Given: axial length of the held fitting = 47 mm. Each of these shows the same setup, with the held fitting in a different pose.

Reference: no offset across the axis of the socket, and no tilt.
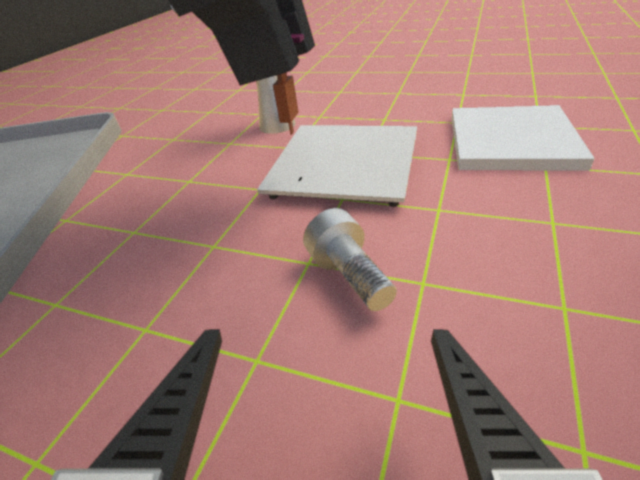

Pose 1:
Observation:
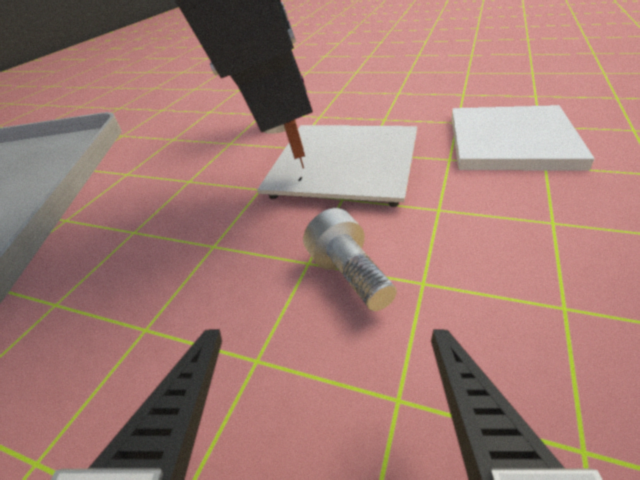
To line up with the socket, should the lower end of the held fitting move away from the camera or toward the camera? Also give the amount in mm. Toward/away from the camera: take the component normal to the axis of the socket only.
1.0 mm away
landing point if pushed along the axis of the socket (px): x=305, y=179
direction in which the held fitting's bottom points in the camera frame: [0.23, 0.77, 0.60]

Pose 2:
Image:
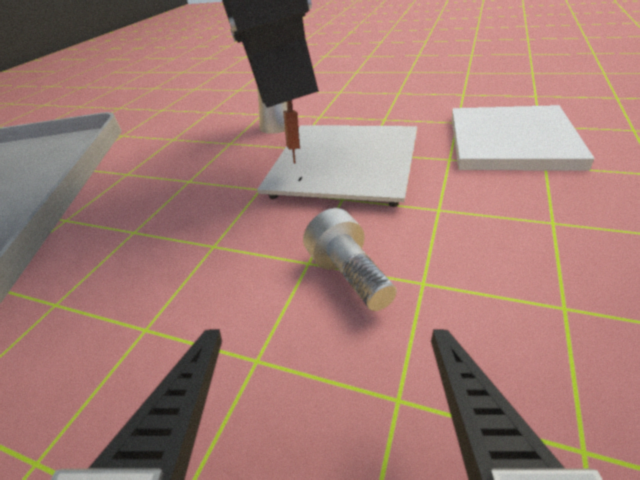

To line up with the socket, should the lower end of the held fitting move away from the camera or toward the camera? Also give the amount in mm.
0.7 mm toward
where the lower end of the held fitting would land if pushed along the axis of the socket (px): x=297, y=178
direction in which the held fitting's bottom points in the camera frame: [0.05, 0.92, 0.40]

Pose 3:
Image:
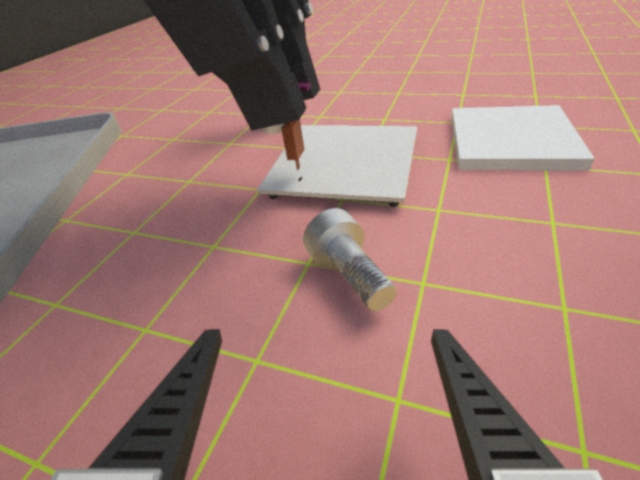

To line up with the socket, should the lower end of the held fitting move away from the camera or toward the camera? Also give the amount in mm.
0.1 mm toward
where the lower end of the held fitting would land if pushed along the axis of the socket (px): x=300, y=178
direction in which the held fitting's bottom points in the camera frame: [0.11, 0.76, 0.64]
